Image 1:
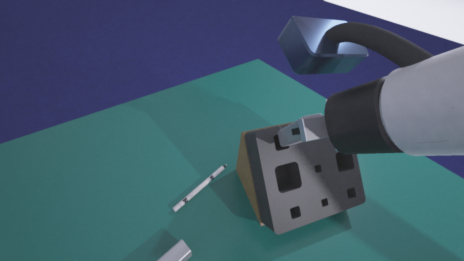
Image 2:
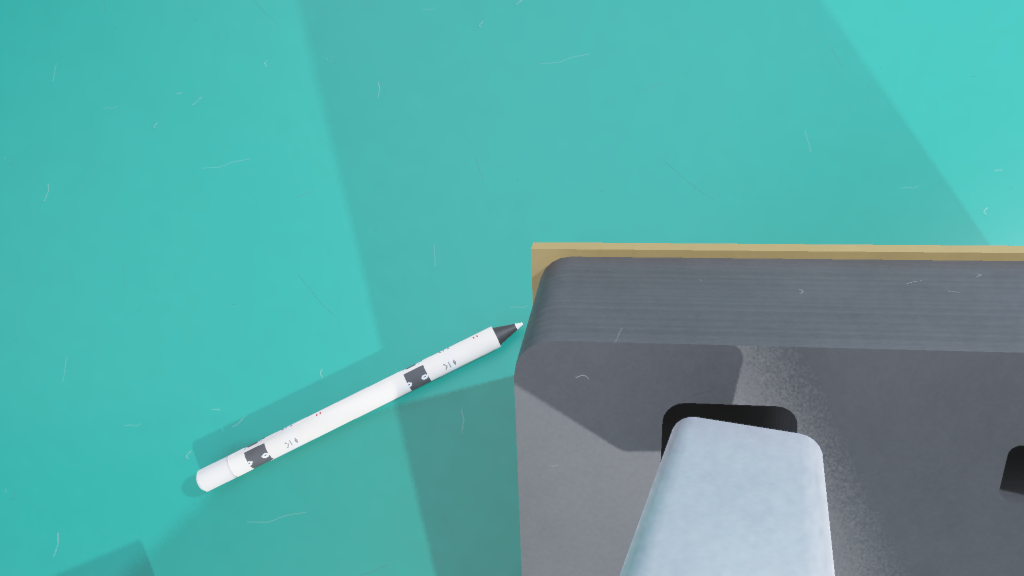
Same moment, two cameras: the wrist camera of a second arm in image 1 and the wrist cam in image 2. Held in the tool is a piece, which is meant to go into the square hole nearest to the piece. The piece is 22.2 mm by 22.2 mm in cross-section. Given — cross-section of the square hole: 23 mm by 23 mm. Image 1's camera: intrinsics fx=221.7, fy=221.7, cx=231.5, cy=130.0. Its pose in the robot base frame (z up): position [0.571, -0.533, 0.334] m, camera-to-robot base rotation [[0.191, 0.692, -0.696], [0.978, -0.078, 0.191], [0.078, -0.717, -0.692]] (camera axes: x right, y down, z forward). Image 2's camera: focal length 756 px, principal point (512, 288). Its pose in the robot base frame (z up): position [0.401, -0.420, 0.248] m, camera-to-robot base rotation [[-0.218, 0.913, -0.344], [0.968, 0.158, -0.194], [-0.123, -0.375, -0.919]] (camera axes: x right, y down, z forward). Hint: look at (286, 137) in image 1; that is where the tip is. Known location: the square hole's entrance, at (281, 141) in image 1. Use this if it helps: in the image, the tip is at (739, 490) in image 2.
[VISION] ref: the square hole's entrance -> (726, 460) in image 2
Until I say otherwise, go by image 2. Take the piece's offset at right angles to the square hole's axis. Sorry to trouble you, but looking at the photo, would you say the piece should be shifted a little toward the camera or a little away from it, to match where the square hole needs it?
away

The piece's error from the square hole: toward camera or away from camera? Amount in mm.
Toward camera, 5.7 mm.

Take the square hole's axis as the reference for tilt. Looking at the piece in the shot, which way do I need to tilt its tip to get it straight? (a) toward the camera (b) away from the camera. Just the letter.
a

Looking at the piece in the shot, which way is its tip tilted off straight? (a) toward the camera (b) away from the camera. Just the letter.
b

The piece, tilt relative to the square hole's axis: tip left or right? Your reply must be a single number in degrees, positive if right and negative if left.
9.1

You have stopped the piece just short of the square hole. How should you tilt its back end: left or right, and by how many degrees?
Right, 9.1°

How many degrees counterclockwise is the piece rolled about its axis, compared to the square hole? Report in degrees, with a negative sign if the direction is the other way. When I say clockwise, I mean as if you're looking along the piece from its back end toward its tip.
-2.0

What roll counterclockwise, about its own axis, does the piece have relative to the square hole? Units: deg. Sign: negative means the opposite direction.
-2.0
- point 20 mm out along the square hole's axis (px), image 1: (289, 141)
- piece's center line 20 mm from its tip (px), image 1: (291, 135)
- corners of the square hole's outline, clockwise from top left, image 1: (273, 135), (287, 132), (290, 148), (276, 151)
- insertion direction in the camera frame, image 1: [-0.29, 0.06, 0.96]
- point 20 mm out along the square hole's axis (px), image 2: (742, 535)
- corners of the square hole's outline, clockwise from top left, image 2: (663, 402), (800, 407), (787, 517), (658, 510)
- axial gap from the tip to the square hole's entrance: 16.7 mm
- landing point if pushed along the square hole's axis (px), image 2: (726, 432)
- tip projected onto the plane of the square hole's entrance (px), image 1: (280, 138)
